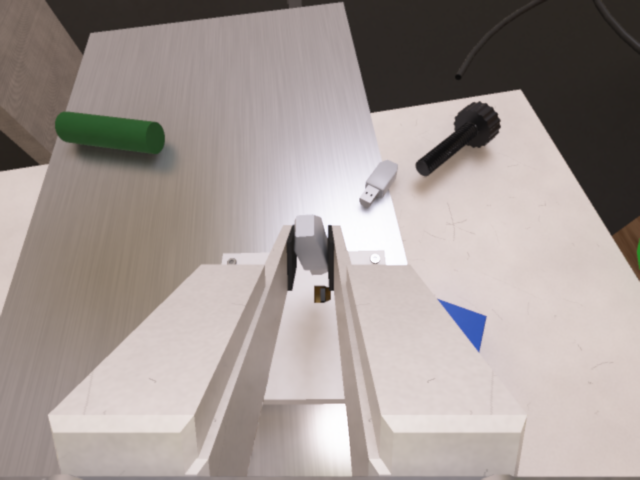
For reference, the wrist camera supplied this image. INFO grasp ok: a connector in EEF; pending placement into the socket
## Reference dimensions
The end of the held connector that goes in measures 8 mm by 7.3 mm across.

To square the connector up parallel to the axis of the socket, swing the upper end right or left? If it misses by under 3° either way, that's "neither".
right

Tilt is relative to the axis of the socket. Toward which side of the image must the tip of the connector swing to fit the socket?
Left

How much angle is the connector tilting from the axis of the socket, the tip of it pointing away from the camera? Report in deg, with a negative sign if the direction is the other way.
0

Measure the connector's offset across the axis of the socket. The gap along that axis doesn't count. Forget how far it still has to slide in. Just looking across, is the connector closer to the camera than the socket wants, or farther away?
farther away

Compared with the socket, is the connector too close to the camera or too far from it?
Too far
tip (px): (320, 266)
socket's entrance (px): (322, 294)
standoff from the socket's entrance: 23 mm
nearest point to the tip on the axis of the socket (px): (319, 275)
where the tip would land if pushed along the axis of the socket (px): (323, 285)
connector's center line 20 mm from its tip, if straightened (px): (317, 245)
